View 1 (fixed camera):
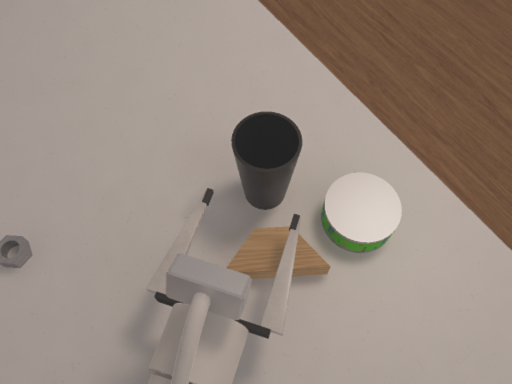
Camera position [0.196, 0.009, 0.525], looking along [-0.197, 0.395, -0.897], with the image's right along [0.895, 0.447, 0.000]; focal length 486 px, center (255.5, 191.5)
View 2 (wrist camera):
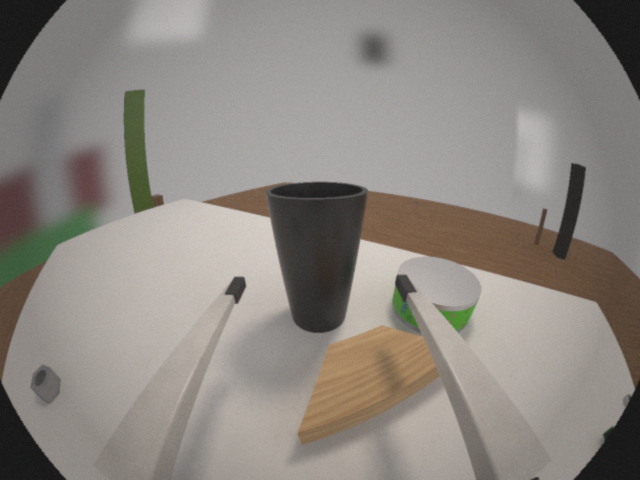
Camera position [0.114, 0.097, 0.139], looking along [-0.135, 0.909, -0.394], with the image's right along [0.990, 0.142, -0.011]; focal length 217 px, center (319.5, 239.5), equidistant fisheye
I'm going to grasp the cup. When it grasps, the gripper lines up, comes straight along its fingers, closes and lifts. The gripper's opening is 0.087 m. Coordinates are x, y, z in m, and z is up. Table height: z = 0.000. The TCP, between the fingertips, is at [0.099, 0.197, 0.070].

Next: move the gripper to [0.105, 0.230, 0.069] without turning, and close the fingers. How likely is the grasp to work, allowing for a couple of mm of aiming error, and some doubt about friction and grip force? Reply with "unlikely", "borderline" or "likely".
unlikely

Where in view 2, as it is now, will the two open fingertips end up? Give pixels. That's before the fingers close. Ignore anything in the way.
[273, 257] and [395, 256]

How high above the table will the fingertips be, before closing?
0.069 m

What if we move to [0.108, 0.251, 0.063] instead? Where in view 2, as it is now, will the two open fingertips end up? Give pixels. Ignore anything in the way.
[286, 252] and [393, 251]

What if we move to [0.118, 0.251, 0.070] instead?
[298, 245] and [407, 243]

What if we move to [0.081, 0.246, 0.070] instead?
[252, 245] and [362, 244]

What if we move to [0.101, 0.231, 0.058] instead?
[269, 270] and [387, 268]
